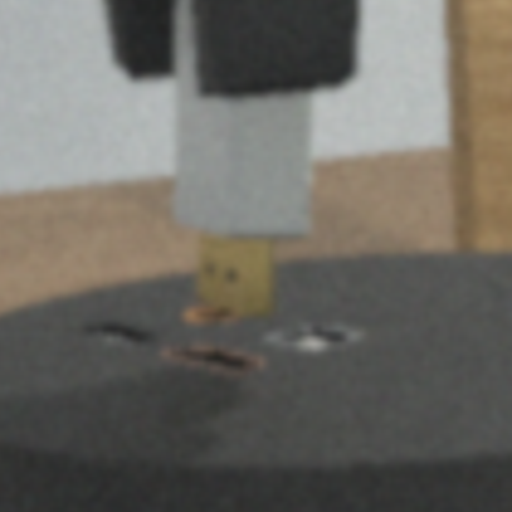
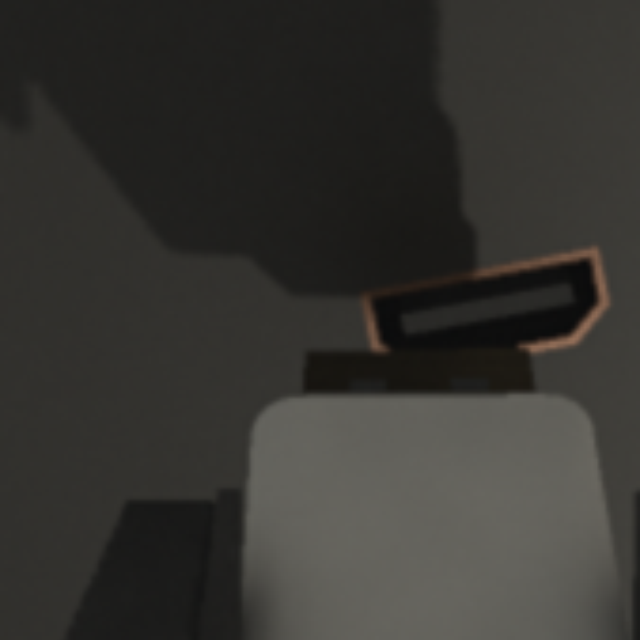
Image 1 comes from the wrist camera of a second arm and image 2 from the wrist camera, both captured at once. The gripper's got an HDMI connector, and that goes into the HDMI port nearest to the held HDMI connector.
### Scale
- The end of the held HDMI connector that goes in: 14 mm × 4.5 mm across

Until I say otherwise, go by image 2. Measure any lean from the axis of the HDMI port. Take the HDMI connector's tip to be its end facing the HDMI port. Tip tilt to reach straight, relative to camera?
6° away from the camera.
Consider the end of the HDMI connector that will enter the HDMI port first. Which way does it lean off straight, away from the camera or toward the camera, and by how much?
Toward the camera, 6°
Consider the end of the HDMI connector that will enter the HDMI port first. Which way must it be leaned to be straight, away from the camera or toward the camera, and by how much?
Away from the camera, 6°
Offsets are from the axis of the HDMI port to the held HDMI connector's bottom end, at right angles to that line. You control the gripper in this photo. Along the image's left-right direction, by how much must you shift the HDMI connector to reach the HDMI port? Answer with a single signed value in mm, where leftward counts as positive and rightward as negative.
-4.7 mm
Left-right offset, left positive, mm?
4.7 mm
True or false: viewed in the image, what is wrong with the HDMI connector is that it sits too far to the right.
False
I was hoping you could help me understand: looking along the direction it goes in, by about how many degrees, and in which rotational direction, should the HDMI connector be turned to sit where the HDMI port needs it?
12° counterclockwise
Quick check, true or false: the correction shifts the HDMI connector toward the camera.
True
